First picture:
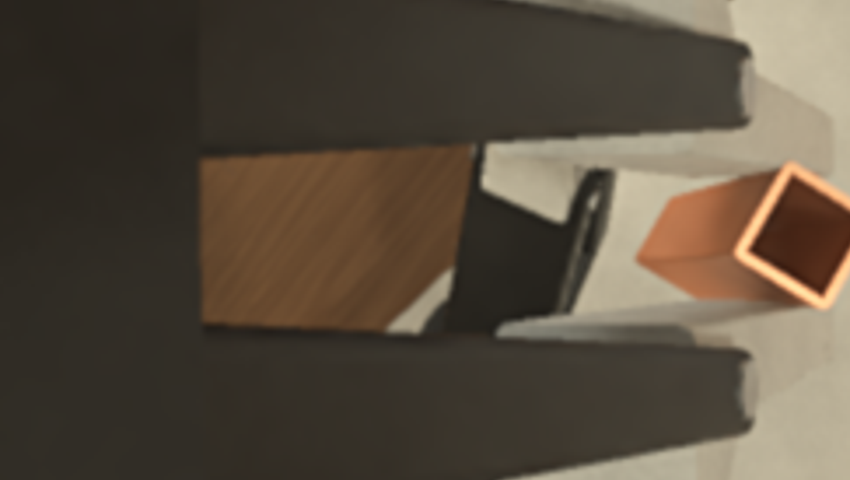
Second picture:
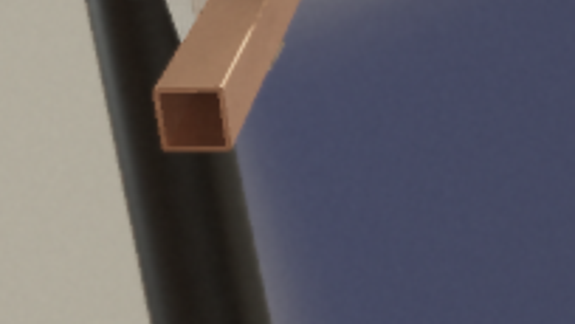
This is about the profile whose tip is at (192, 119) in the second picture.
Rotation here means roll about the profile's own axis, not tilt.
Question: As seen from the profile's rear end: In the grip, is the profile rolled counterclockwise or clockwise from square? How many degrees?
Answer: clockwise, 31.2°
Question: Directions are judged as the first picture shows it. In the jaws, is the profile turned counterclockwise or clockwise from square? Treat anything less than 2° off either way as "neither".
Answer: clockwise
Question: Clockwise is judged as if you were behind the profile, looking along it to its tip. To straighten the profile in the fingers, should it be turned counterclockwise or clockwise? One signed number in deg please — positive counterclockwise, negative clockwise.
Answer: 31.2
